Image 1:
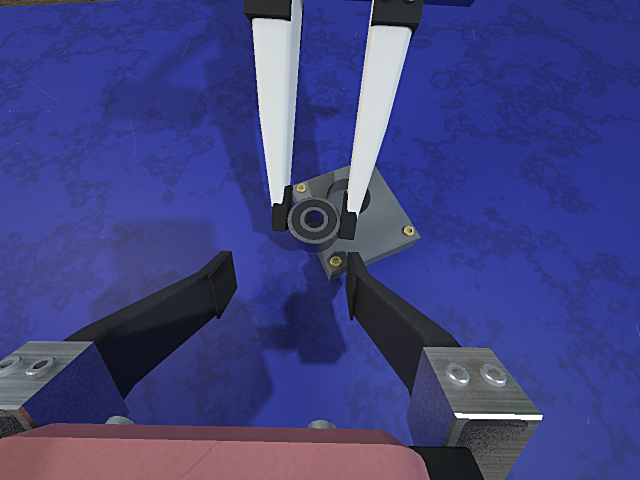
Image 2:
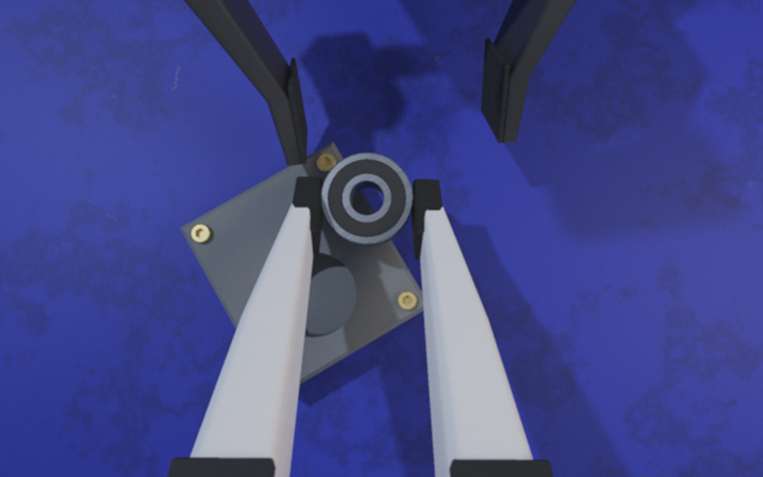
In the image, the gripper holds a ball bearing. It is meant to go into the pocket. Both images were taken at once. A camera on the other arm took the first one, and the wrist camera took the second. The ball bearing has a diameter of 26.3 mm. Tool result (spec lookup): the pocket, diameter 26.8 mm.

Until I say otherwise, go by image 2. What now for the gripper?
Swing the ball bearing's rear end 2° to the right, pivoting on its leading end. Move the ball bearing 17.2 mm to the left and 27.7 mm toward the bottom of the picture. Then push it straight in.
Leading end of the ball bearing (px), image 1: x=313, y=229
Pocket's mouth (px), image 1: x=348, y=196
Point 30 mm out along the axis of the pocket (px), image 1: x=354, y=163
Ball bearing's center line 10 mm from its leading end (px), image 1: x=314, y=221
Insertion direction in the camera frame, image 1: [0.01, 0.37, 0.93]
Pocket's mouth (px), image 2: x=313, y=294
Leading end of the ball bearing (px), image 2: x=368, y=203
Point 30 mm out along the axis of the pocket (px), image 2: x=301, y=295
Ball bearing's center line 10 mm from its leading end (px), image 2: x=367, y=199
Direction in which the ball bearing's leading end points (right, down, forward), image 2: [0.02, 0.07, 1.00]
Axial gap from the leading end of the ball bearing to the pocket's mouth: 7.2 mm
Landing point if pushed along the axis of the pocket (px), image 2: x=368, y=207
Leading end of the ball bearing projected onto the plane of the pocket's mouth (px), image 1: x=314, y=235
